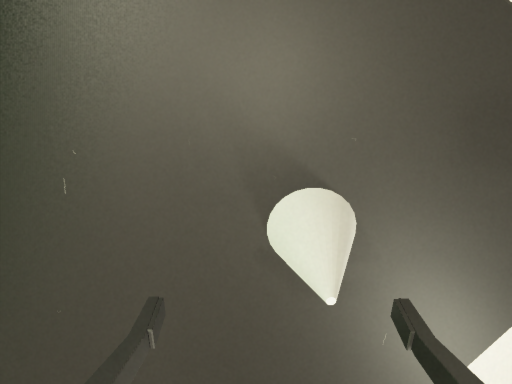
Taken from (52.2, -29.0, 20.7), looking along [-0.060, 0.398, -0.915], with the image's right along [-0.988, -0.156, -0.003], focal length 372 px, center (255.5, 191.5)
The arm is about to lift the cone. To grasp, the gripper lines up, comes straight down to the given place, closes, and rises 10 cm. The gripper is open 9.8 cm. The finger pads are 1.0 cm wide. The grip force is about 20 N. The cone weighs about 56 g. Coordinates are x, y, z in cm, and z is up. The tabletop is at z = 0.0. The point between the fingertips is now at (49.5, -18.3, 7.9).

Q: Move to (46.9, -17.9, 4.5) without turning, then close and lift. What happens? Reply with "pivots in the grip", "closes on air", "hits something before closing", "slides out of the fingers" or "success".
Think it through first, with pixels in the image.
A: Open fingertips: (230, 274) and (416, 275)
Their height above the table: 4.5 cm
Way in: clear.
The fingers overlap it by 2.3 cm from their tips.
Width at the pads: 2.1 cm
Once gripped, the pads press on it about 20° from head-on.
Weight: about 56 g
Center of mass: (315, 244), 0.2 cm horizontally from the middle of where it's gripped
The pads can hold that.
Answer: success
